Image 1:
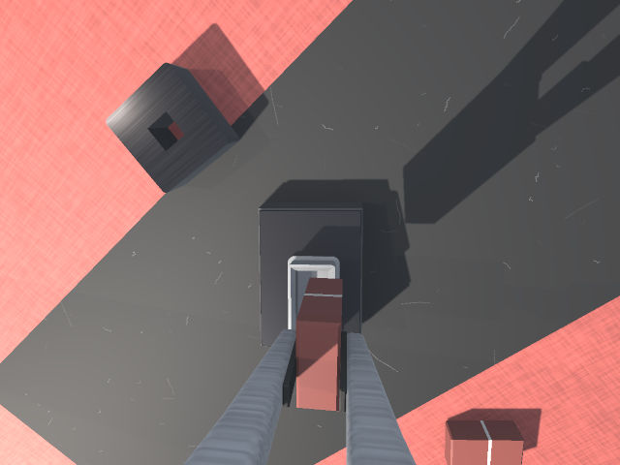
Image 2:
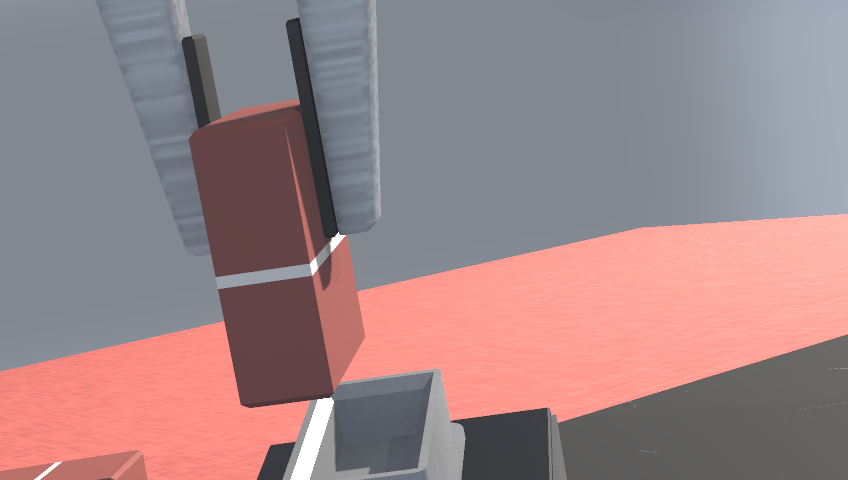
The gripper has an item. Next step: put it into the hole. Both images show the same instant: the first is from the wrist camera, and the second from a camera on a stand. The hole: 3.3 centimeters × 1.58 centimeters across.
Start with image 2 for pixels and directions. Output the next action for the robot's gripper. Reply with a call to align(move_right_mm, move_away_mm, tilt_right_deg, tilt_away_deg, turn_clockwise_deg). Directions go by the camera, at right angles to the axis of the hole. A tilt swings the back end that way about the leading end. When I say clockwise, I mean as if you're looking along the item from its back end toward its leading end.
align(7.4, -0.4, -2, -6, -1)
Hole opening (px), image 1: (311, 305)
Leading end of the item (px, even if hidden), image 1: (325, 311)
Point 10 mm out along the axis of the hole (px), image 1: (309, 312)
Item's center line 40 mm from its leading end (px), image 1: (318, 364)
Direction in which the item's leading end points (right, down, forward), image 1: [0.11, -0.20, 0.97]
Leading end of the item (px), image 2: (307, 374)
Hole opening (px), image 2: (366, 424)
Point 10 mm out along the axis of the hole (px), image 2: (354, 367)
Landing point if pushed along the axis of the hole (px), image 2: (320, 433)
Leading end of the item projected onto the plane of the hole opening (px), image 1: (326, 304)
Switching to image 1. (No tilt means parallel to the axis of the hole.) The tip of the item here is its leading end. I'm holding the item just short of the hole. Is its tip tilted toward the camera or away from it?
Toward the camera.
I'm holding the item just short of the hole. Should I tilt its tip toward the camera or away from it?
Away from the camera.
